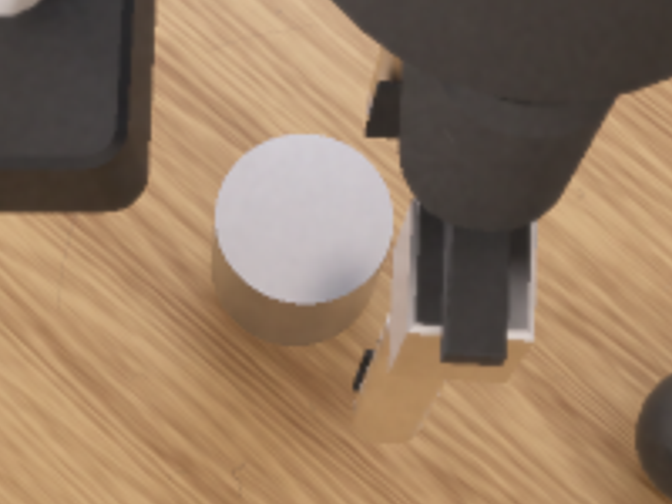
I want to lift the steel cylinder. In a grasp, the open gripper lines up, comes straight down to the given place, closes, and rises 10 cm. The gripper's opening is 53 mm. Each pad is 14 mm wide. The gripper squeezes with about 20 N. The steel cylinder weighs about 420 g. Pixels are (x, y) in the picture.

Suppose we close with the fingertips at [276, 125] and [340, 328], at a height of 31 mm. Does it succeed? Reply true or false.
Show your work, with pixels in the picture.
Way in: clear.
The fingers overlap it by 8 mm from their tips.
Width at the pads: 41 mm
Once gripped, the pads press on it head-on.
Weight: about 420 g
Center of mass: [298, 242], 2 mm horizontally from the middle of where it's gripped
The pads can hold that.
Answer: true
